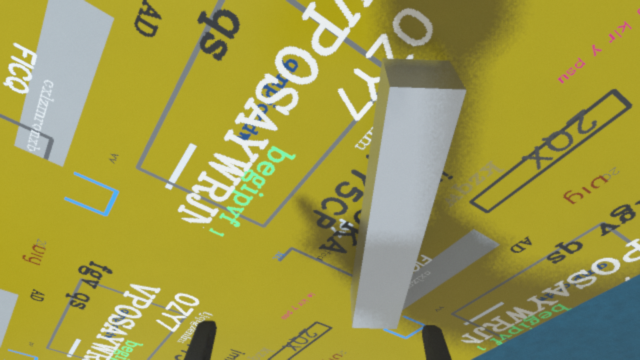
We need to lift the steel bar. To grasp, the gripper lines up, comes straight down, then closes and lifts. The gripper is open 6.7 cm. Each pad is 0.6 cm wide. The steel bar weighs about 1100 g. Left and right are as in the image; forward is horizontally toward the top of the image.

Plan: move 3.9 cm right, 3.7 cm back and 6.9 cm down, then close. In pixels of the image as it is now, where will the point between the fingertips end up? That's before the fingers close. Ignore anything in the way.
[397, 243]

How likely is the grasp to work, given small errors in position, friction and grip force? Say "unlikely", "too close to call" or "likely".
unlikely

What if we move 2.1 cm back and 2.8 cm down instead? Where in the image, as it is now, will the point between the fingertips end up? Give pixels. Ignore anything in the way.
[320, 290]
